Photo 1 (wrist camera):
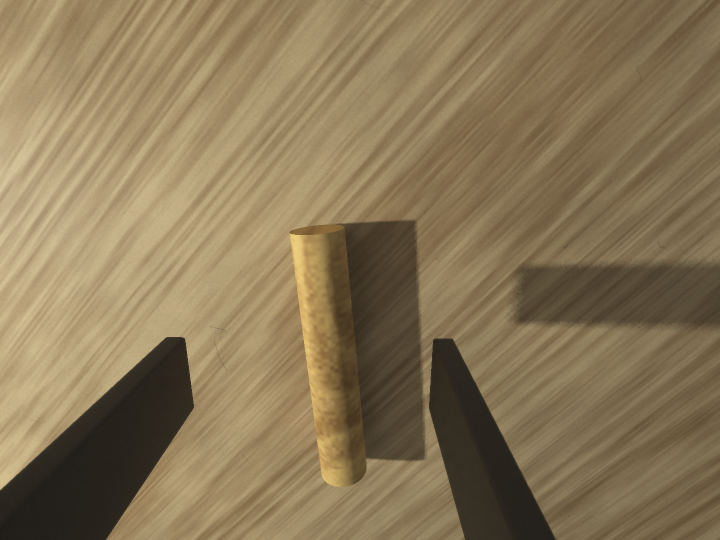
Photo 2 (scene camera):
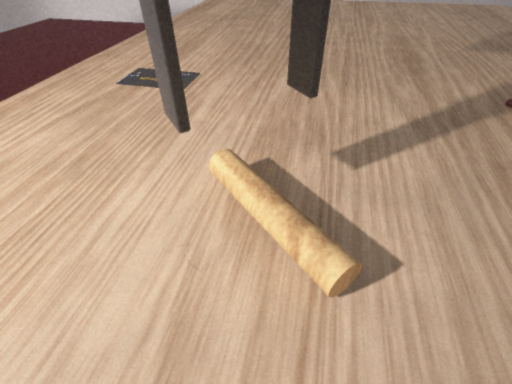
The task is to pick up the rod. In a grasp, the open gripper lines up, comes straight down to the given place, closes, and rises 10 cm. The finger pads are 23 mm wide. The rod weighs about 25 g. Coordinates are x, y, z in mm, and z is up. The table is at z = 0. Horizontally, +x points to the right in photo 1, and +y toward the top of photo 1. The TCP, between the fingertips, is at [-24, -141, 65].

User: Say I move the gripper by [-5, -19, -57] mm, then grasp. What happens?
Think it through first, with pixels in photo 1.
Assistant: Open fingertips: [239, 343] and [393, 343]
Their height above the table: 8 mm
Way in: clear.
The fingers overlap it by 13 mm from their tips.
Width at the pads: 22 mm
Once gripped, the pads press on it head-on.
Weight: about 25 g
Center of mass: [331, 360], 7 mm horizontally from the middle of where it's gripped
The pads can hold that.
Answer: It's held firmly, and lifts cleanly.
